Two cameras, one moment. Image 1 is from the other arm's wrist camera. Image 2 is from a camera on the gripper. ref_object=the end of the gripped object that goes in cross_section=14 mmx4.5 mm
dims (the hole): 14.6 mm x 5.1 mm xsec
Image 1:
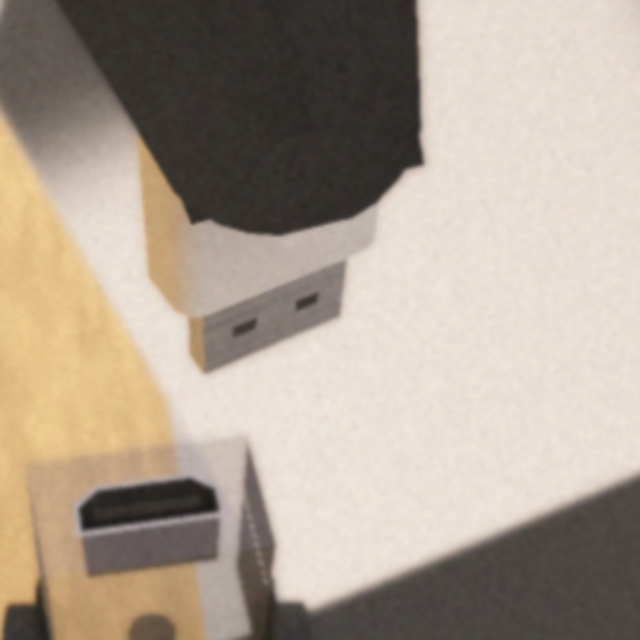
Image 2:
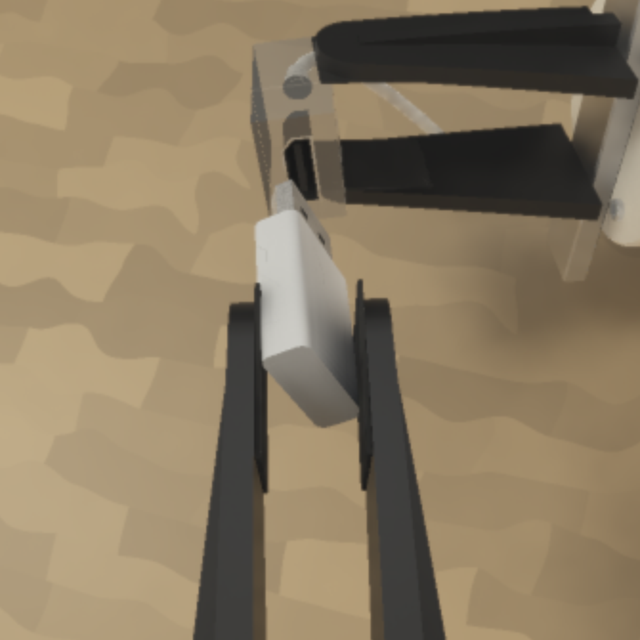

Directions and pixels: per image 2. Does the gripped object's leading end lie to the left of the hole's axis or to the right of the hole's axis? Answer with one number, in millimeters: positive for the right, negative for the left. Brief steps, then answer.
Tip at (298, 213), hole at (300, 171)
Gap along the axis ≈ 23.9 mm
Pushed straight in, it lands at (295, 124)
Its miss has a component of 3.8 px to the left
Scale that way ≈ 5.54 px/mm
Offset = 3.8 / 5.54 = 0.7 mm
Final answer: -0.7
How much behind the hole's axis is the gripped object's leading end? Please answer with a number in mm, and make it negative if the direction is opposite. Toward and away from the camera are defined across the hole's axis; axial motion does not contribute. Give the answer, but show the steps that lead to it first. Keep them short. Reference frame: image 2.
Image 2: tip at (298, 213), hole at (300, 171)
Image 1: tip at (260, 331), hole at (147, 502)
Let g be the gap along the axis, d the offset away from image 2's camera, and s the offset to the right in image 2
s ≈ -0.7 mm
In image 2 it looks 6.6 mm out along the axis: 0.62 g + 0.78 d = 6.6
In image 1 it looks 10.5 mm across the axis (right is positive): -1.0 d + 0.03 s = 10.5
Solving: g = 23.9 mm, d = -10.5 mm
Final answer: -10.5
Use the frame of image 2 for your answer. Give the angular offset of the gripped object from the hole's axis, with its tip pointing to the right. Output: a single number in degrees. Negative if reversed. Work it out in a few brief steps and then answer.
Tip at (298, 213)
30 mm back along its center line: (311, 363)
If it were straight, that would be at (302, 359)
The difference has a component of 8.5 px to the right
At about 7.43 px/mm, that's 8.5 / 7.43 = 1.1 mm
Its tail end leans asin(1.1 / 30) = 2° that way, so its tip points to the left
Final answer: -2
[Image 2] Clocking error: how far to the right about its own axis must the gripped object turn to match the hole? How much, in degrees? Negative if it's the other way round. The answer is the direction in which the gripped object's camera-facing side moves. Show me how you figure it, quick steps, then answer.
Across its tip, its midline runs from (285, 218) to (311, 207)
Matched to the hole, that would run from (284, 215) to (312, 211)
So it's rolled about 19° to the left
Final answer: 19
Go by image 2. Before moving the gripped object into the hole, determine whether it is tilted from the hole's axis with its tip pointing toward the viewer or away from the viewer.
toward
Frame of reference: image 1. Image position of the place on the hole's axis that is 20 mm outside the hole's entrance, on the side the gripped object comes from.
(142, 373)
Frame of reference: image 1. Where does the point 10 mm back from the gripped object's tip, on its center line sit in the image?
(264, 249)
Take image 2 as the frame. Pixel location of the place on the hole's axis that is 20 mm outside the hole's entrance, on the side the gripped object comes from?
(303, 244)
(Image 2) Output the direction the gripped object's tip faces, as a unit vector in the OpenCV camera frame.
[-0.06, -0.73, 0.68]
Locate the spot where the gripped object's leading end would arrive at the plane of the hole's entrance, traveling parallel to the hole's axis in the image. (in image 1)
(247, 491)
